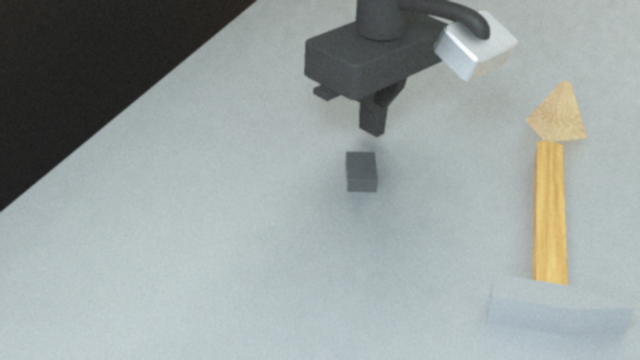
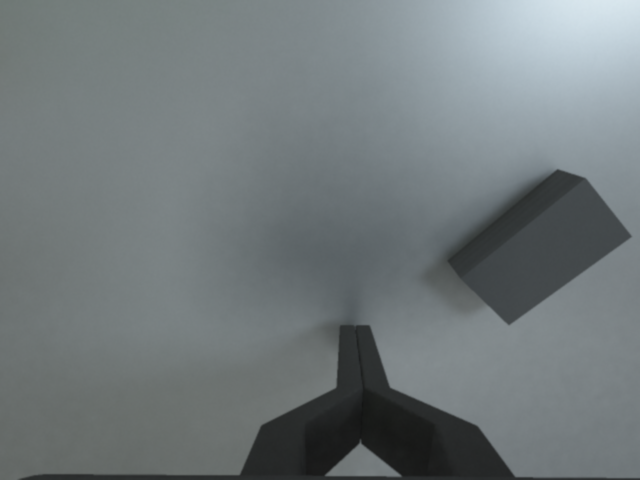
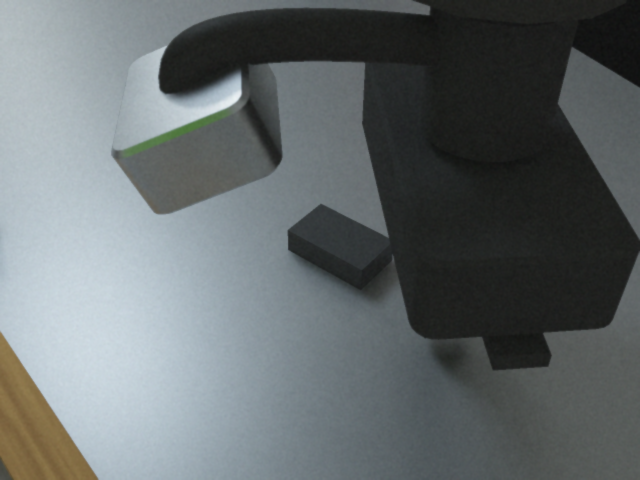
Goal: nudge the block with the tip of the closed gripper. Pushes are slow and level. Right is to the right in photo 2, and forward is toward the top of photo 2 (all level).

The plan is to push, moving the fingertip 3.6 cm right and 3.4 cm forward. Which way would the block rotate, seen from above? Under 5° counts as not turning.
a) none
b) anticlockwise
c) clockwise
c

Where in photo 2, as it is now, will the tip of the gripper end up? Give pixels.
(479, 259)
